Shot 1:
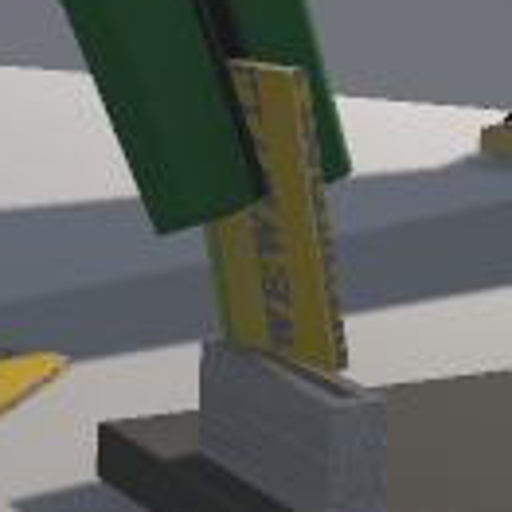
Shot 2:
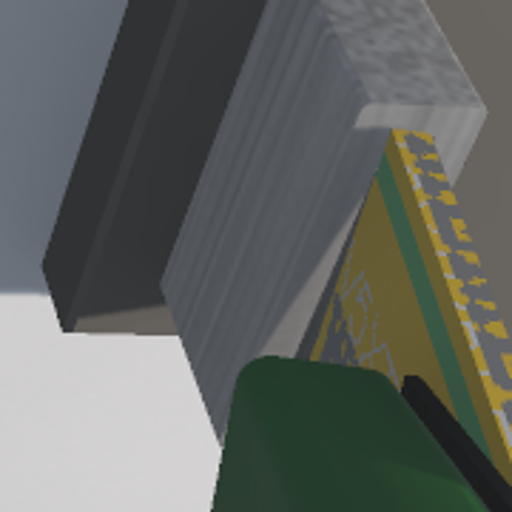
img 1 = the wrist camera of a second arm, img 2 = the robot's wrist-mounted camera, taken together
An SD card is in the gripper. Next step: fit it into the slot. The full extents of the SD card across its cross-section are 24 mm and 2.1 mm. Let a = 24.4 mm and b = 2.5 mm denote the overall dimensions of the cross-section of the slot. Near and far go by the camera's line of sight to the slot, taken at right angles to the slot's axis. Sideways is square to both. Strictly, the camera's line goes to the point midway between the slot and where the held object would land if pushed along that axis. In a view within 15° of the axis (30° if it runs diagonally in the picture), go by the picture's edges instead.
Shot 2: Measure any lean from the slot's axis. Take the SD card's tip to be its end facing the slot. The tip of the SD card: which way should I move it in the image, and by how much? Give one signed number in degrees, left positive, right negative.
5°
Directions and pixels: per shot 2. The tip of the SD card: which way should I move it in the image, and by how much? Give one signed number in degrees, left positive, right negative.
5°
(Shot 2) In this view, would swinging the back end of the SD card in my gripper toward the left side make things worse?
Yes
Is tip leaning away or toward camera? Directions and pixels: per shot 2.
away
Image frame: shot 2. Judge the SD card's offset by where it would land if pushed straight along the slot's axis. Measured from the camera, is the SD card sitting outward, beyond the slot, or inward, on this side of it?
Inward
